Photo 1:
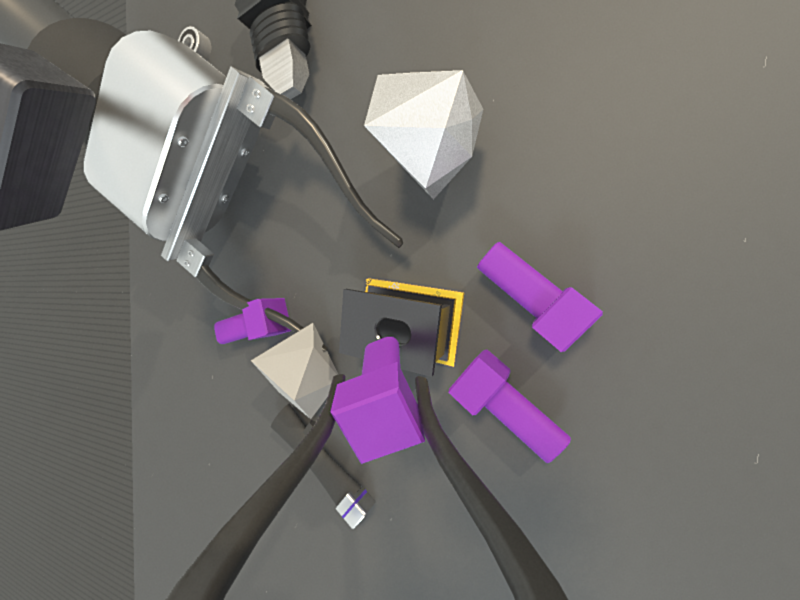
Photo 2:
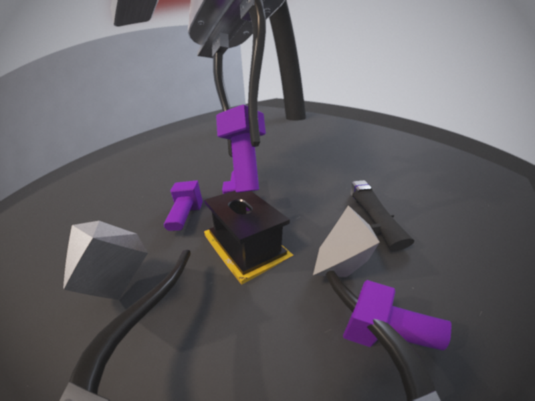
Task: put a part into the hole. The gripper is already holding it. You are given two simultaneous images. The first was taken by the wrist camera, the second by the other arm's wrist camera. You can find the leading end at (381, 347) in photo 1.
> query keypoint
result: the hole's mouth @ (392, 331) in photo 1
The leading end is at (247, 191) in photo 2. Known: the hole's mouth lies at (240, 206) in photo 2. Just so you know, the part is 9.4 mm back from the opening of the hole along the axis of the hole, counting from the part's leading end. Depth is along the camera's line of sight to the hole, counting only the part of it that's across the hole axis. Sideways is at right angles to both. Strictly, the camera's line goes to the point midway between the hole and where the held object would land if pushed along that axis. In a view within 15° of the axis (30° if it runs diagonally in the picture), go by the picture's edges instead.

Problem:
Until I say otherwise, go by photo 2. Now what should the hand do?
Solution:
Tilt the part's tail end 3 degrees right and 29 degrees toward the camera, pivoting on its leading end. Twist it 26 degrees clockwise, as seen from its tail end. Shift the part 5.1 mm left and 2.5 mm toward the camera. Then guide it straight in.

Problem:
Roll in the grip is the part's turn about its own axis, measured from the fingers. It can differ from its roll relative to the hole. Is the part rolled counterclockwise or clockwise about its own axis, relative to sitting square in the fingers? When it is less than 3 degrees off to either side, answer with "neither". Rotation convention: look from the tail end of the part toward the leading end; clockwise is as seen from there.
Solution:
counterclockwise

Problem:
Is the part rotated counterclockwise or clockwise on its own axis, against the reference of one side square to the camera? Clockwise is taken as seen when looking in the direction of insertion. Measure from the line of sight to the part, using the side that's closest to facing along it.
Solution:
clockwise

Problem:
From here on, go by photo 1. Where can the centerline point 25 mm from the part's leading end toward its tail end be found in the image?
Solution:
(380, 379)

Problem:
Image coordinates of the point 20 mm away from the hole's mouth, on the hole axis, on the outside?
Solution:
(372, 341)

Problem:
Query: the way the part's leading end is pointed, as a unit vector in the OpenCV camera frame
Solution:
[-0.03, -0.34, 0.94]

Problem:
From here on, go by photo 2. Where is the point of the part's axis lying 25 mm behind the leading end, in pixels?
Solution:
(243, 152)

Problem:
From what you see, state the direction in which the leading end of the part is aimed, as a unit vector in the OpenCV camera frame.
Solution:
[0.10, 0.99, 0.02]

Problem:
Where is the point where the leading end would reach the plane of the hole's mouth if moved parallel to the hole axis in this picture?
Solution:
(247, 204)

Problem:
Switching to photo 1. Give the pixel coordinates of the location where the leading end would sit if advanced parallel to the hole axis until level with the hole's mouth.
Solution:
(390, 343)
